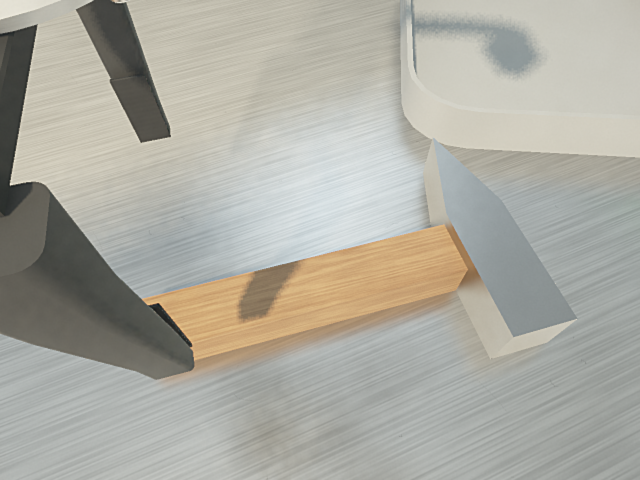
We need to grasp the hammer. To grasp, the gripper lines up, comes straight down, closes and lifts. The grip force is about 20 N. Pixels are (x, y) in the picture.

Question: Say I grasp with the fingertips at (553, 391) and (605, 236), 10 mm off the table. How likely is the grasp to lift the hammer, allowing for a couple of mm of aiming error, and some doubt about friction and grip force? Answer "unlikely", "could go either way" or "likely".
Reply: unlikely
